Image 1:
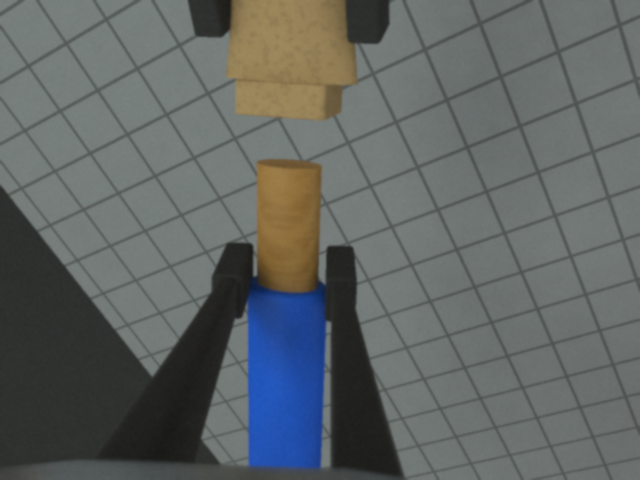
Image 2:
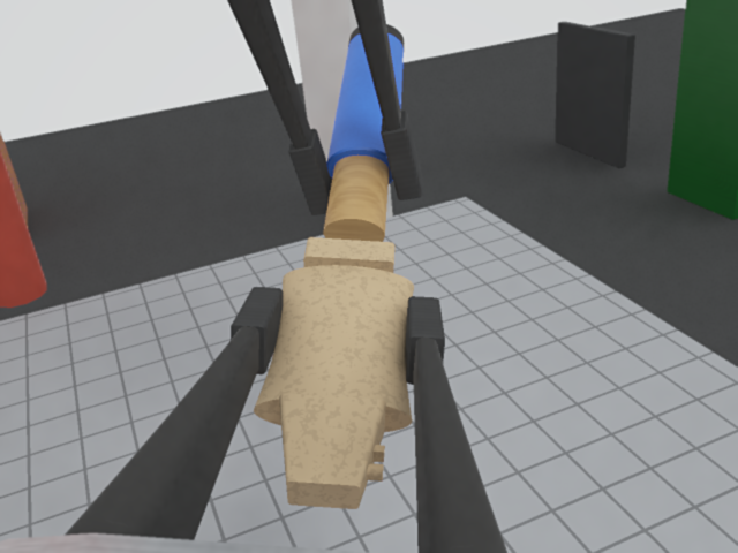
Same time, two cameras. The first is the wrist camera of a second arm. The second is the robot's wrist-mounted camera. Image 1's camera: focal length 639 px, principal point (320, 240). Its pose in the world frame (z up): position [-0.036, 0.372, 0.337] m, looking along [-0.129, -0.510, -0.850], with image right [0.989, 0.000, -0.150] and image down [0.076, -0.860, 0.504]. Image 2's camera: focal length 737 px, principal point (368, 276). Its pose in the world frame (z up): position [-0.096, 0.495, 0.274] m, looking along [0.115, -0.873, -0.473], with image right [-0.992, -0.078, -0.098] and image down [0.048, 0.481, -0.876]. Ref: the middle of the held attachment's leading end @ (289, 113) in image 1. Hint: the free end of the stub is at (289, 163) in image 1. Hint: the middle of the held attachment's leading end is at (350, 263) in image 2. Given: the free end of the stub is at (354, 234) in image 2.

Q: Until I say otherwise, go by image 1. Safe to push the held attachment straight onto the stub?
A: Yes. It's lined up and straight, so push it straight on.

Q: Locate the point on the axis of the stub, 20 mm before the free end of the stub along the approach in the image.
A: (290, 86)

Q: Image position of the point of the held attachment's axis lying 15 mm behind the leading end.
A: (290, 53)

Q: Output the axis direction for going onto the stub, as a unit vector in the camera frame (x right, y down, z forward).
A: [-0.03, 0.95, 0.32]

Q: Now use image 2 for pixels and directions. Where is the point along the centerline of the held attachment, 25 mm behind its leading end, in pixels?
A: (343, 327)

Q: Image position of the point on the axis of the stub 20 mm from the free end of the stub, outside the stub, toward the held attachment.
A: (348, 279)

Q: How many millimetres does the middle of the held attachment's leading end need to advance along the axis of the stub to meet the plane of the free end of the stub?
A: 13.2 mm

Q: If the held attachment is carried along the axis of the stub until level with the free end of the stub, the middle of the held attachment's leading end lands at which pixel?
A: (354, 234)

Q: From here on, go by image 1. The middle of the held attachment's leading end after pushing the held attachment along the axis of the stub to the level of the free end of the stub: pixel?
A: (289, 163)
